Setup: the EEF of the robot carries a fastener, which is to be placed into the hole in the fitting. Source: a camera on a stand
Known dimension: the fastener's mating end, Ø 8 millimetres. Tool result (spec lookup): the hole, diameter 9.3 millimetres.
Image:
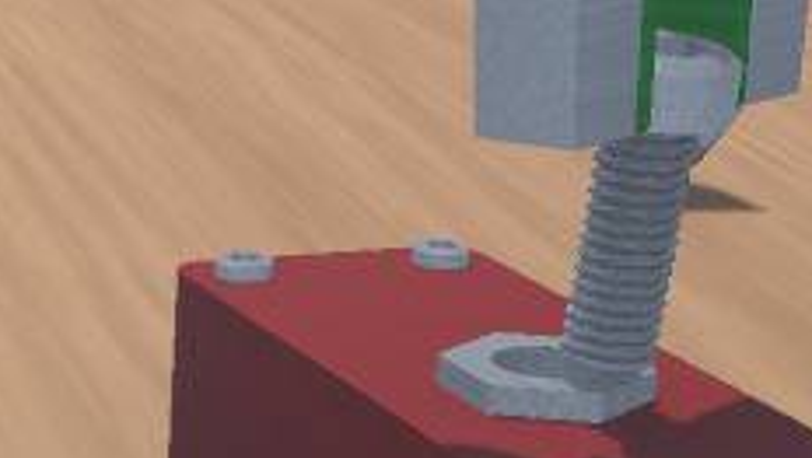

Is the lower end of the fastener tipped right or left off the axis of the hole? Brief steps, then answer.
Lower end at (606, 356)
20 mm back along its center line: (651, 116)
If it were straight, that would be at (632, 111)
The difference has a component of 19.5 px right
At about 12.94 px/mm, that's 19.5 / 12.94 = 1.5 mm
Its top leans asin(1.5 / 20) = 4° that way, so its lower end points left
Answer: left

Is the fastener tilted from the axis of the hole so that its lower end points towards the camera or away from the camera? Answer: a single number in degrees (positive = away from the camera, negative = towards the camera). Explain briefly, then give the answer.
Lower end at (606, 356)
20 mm back along its center line: (651, 116)
If it were straight, that would be at (632, 111)
The difference has a component of 2.4 px towards the camera
At about 2.58 px/mm, that's 2.4 / 2.58 = 0.9 mm
Its top leans asin(0.9 / 20) = 3° that way, so its lower end points away from the camera
Answer: 3

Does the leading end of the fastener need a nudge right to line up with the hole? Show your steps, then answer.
Lower end at (606, 356), hole at (547, 362)
Gap along the axis ≈ 1.8 mm
Pushed straight in, it lands at (604, 377)
Its miss has a component of 57.9 px right
Scale that way ≈ 12.35 px/mm
Offset = 57.9 / 12.35 = 4.7 mm
Answer: no

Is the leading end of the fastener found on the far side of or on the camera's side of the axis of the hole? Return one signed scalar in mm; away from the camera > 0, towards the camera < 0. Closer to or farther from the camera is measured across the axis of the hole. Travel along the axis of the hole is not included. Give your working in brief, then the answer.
Lower end at (606, 356), hole at (547, 362)
Gap along the axis ≈ 1.8 mm
Pushed straight in, it lands at (604, 377)
Its miss has a component of 10.9 px towards the camera
Scale that way ≈ 3.43 px/mm
Offset = 10.9 / 3.43 = 3.2 mm
Answer: -3.2
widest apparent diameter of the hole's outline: 113 px
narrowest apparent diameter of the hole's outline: 31 px
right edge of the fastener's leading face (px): (653, 364)
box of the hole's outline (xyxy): [491, 346, 603, 378]
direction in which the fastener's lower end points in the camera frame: [-0.10, 0.89, 0.44]
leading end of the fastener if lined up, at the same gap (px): (549, 341)
